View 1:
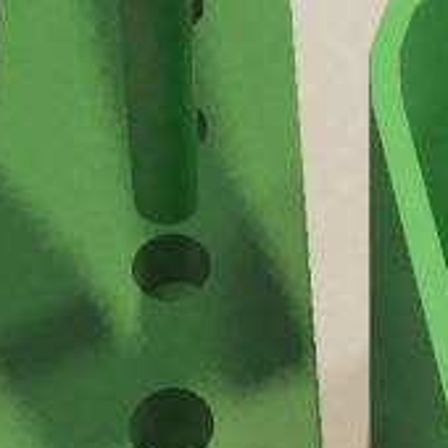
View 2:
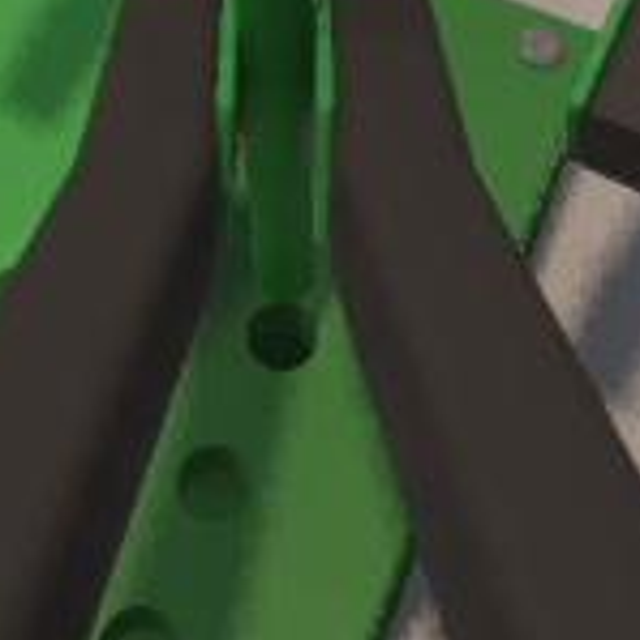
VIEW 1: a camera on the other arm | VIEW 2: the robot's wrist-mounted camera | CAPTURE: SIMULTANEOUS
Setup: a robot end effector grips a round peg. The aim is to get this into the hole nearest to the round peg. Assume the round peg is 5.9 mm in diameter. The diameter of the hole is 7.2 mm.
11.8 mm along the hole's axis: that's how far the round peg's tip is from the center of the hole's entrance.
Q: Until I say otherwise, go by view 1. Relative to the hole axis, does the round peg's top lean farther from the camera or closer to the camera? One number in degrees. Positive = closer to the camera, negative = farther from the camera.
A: -1

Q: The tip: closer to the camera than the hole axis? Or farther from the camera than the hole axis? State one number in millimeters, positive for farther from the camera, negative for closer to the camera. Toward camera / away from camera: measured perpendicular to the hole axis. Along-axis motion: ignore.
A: -1.3

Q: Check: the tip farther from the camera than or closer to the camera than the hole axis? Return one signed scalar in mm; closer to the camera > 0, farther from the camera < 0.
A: 1.3

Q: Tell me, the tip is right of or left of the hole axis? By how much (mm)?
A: Right, 0.3 mm

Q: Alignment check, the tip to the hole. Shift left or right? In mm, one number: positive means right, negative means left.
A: -0.3

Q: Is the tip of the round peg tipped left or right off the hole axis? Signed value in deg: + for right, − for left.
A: -1

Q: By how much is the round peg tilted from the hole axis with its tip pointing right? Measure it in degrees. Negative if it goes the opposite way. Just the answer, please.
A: -1
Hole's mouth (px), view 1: (171, 266)
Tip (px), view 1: (167, 197)
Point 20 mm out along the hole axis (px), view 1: (155, 126)
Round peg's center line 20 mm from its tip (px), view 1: (156, 39)
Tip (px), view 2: (284, 273)
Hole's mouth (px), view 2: (282, 335)
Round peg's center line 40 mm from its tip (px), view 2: (275, 60)
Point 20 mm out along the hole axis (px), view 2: (284, 249)
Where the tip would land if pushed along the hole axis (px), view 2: (283, 323)
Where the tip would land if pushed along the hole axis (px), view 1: (175, 278)

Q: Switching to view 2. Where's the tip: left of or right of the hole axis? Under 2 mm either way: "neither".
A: neither

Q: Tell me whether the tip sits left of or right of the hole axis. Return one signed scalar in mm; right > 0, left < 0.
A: 0.1
